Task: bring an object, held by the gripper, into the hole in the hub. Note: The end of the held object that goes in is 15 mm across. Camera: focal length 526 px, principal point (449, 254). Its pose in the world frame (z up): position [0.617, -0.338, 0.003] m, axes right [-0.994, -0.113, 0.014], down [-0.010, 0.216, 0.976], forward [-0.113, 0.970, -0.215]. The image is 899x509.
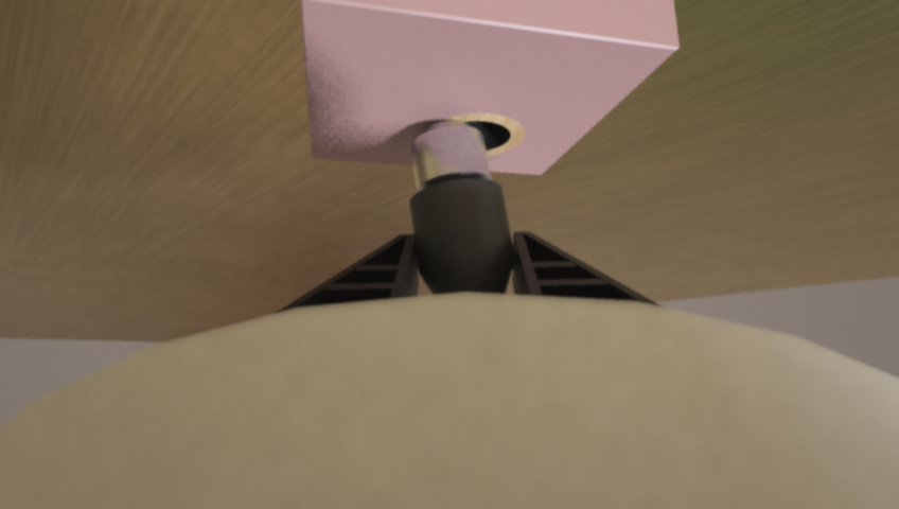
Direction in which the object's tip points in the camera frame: [-0.15, -0.96, 0.23]
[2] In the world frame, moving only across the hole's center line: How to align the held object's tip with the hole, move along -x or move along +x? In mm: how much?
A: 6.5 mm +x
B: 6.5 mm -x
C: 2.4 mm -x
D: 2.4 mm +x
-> B
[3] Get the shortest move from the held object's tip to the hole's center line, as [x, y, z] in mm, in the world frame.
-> [-6.5, 3.0, 0.0]
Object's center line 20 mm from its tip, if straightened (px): (447, 227)
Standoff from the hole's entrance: 0.9 mm
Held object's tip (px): (445, 133)
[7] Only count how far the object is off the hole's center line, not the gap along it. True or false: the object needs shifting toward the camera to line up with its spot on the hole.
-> False
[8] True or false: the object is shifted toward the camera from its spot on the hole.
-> True
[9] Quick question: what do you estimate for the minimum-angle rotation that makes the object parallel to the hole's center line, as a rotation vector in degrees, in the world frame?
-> [-2, 7, 0]
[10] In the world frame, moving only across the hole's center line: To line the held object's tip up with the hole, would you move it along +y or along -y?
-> +y
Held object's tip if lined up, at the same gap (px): (474, 140)
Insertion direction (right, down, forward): [-0.01, -0.98, 0.22]
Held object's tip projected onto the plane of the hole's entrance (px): (445, 129)
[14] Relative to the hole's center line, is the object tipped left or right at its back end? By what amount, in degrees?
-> 8 deg right
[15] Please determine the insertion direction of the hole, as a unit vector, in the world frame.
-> [0.00, 0.00, -1.00]
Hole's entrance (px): (474, 137)
